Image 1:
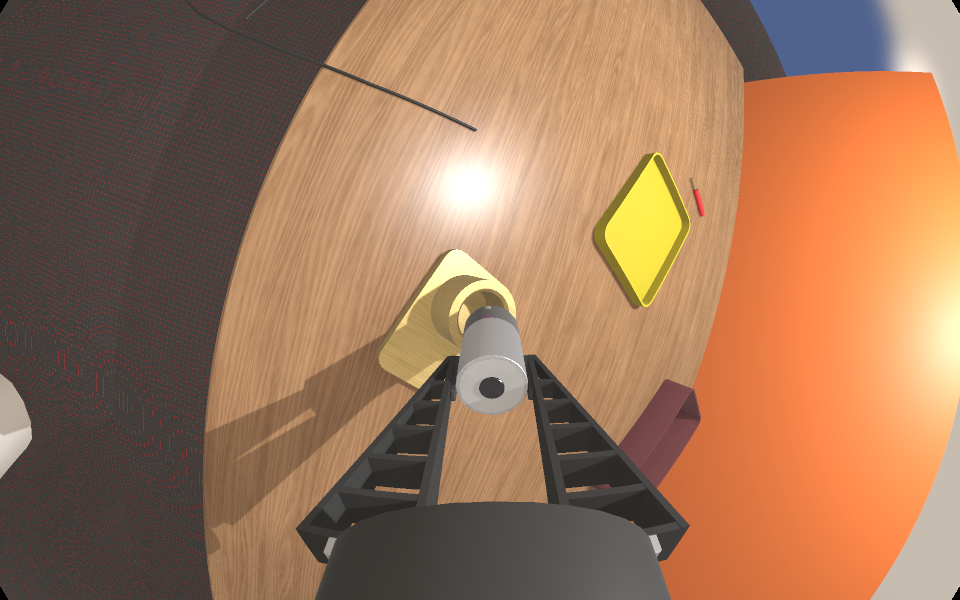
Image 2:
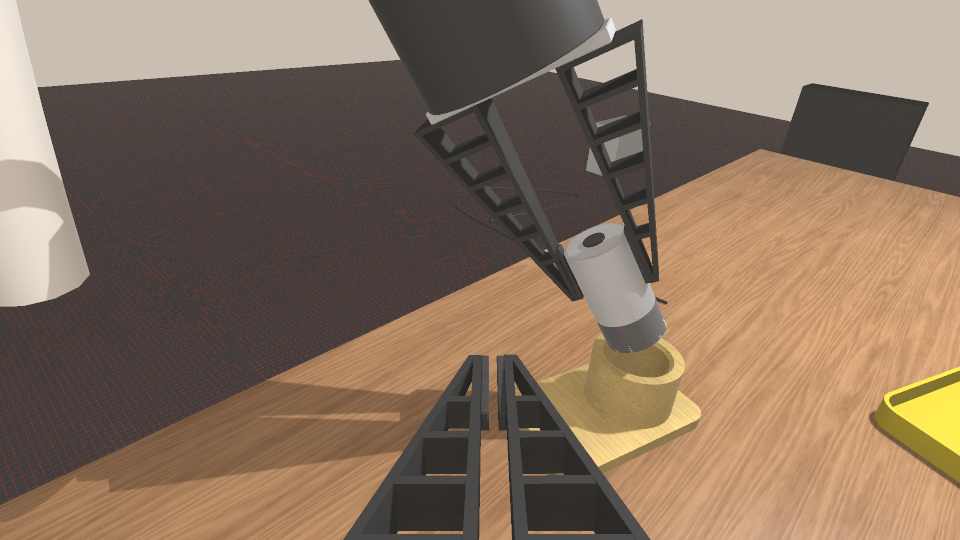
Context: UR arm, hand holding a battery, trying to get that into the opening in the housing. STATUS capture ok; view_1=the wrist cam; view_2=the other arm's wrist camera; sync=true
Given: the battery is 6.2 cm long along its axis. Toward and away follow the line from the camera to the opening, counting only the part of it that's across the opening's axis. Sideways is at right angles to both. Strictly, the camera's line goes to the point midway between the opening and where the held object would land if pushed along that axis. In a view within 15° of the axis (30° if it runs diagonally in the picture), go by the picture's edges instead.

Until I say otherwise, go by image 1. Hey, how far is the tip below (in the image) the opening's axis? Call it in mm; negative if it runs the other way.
5.3
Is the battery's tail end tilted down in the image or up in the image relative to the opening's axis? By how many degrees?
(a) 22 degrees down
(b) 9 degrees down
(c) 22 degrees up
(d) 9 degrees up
a
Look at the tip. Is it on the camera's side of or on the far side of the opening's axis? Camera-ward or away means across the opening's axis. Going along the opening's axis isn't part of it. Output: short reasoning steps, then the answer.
Image 1: tip at (491, 330), opening at (484, 318)
Image 2: tip at (636, 332), opening at (638, 354)
Let g be the gap along the axis, d the offset away from image 1's camera, and s the offset downward in image 1
s ≈ 5.3 mm
In image 1 it looks 7.0 mm out along the axis: 0.53 g + 0.85 d - 0.02 s = 7.0
In image 2 it looks 11.1 mm out along the axis: 0.82 g - 0.26 d - 0.5 s = 11.1
Solving: g = 16.2 mm, d = -1.7 mm
Answer: camera's side
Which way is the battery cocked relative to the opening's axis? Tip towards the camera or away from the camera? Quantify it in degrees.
away, 23 degrees
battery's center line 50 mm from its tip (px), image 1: (491, 374)
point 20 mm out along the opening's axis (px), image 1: (500, 325)
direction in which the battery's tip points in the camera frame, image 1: [0.02, -0.34, 0.94]
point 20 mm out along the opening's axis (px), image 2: (645, 325)
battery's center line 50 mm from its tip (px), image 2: (602, 258)
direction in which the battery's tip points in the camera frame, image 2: [0.46, 0.80, 0.39]
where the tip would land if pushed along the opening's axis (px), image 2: (630, 356)
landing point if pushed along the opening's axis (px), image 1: (478, 324)
